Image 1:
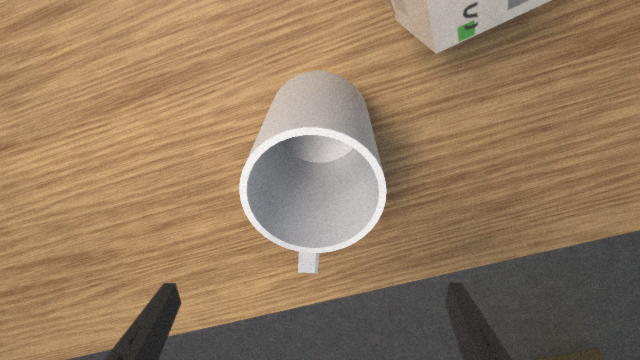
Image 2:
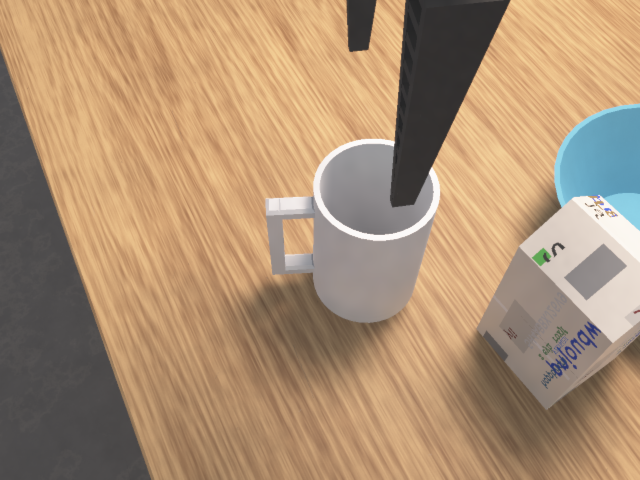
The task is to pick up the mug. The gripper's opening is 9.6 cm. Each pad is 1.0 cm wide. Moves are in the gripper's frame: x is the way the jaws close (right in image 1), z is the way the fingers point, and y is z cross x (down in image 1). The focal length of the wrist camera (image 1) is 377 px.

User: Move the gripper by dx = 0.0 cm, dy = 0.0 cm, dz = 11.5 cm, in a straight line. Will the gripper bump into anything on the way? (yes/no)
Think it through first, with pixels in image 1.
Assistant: Path of the gripper's tip: (311, 293) to (319, 154)
Height above the table: 16.2 cm to 4.7 cm
Nothing is in the way.
Answer: no

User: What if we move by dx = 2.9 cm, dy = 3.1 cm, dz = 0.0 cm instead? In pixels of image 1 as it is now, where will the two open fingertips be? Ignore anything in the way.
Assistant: (267, 350) and (511, 351)

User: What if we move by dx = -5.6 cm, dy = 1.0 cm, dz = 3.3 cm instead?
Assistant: (88, 255) and (297, 254)

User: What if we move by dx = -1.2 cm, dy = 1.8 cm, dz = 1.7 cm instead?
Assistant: (175, 293) and (401, 293)

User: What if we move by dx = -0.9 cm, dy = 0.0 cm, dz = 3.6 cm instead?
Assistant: (187, 232) and (405, 231)

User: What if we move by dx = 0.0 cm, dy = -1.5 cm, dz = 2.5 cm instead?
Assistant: (192, 218) and (435, 217)

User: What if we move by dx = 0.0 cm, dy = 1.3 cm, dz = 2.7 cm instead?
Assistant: (207, 267) and (427, 266)

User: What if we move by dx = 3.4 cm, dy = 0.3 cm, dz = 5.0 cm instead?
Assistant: (287, 218) and (492, 217)

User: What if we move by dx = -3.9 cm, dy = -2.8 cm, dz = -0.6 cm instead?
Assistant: (32, 242) and (336, 241)
